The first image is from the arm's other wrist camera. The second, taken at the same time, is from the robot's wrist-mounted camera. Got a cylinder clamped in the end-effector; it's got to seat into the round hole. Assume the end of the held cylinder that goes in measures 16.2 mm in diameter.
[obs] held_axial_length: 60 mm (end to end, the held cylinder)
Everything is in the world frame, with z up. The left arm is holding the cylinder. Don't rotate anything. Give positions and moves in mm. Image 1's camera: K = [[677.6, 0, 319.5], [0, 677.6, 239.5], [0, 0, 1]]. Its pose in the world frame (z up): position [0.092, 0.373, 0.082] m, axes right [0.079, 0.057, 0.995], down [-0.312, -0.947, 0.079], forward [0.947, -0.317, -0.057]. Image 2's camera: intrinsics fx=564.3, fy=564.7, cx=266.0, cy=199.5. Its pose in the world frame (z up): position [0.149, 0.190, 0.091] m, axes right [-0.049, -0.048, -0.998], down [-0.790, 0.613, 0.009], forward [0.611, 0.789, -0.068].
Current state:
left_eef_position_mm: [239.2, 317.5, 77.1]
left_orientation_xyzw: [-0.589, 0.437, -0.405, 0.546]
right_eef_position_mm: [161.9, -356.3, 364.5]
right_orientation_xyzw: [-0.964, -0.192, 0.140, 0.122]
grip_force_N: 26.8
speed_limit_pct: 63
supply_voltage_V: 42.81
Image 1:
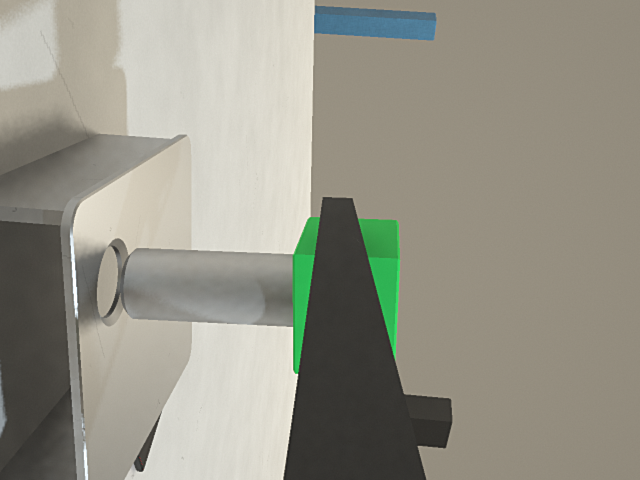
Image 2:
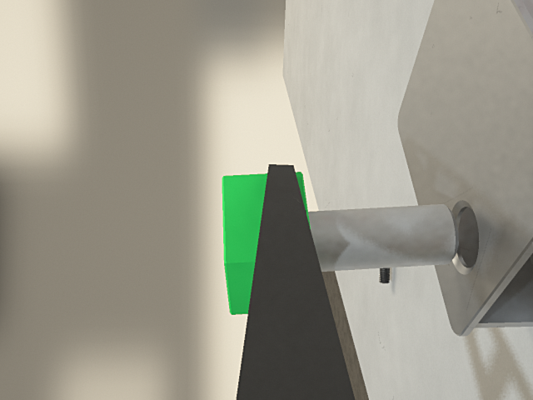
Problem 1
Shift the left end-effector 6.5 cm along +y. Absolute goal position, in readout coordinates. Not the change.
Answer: [239.2, 382.5, 77.1]
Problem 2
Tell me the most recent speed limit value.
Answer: 63%
